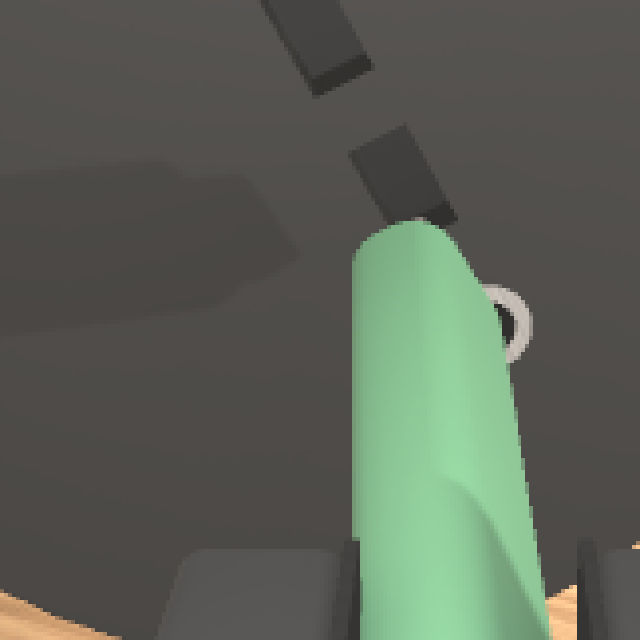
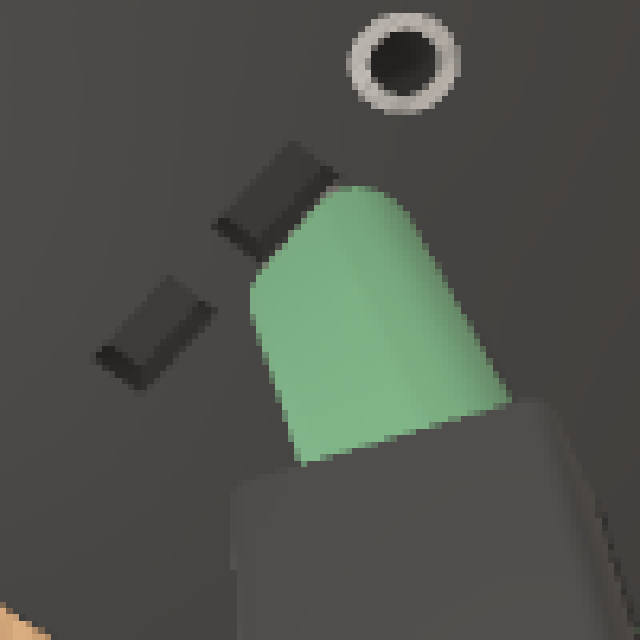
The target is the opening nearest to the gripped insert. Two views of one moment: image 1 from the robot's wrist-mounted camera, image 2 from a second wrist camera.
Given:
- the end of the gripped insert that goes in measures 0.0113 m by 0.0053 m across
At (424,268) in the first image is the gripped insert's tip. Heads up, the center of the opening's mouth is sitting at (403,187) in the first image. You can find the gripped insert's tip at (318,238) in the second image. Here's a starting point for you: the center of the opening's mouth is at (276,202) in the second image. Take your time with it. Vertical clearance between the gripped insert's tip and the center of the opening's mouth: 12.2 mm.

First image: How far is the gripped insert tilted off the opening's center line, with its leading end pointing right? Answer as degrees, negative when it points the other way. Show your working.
Leading end at (424,268)
30 mm back along its center line: (440,459)
If it were straight, that would be at (464,439)
The difference has a component of 27.3 px left
At about 12.28 px/mm, that's 27.3 / 12.28 = 2.2 mm
Its tail end leans asin(2.2 / 30) = 4° that way, so its leading end points right
So: 4
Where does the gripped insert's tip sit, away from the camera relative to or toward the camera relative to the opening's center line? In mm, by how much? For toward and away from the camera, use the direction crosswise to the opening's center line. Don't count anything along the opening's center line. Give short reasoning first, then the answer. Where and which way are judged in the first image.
The first image: leading end at (424,268), opening at (403,187)
The second image: leading end at (318,238), opening at (276,202)
Let g be the gap along the axis, d the offset away from the first image's camera, and s the offset to the right in the first image
s ≈ 0.2 mm
In the first image it looks 8.3 mm out along the axis: 0.43 g + 0.9 d = 8.3
In the second image it looks 4.2 mm out along the axis: 0.45 g - 0.34 d - 0.83 s = 4.2
Solving: g = 12.2 mm, d = 3.4 mm
So: 3.4 mm away
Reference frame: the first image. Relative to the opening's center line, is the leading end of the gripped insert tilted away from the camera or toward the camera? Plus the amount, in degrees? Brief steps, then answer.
If it were straight, the gripped insert would be seen about 28° from end-on
It's seen about 31° from end-on
Its tail end leans 31 - 28 = 3° away from the camera, so its leading end points toward the camera
So: 3° toward
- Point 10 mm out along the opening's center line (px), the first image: (413,229)
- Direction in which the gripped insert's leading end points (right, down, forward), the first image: [-0.07, -0.44, 0.90]
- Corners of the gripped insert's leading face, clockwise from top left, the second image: (332,183), (373,210), (303,292), (263,265)
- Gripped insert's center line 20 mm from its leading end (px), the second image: (368,353)
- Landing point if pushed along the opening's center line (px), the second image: (302,183)
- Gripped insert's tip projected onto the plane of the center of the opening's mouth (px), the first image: (411,215)
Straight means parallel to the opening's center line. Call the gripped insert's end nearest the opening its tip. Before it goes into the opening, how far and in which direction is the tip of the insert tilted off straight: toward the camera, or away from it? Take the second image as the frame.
3° toward the camera
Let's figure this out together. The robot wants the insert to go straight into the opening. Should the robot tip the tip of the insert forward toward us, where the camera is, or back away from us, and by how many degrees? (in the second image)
Back away from us, 3 degrees.
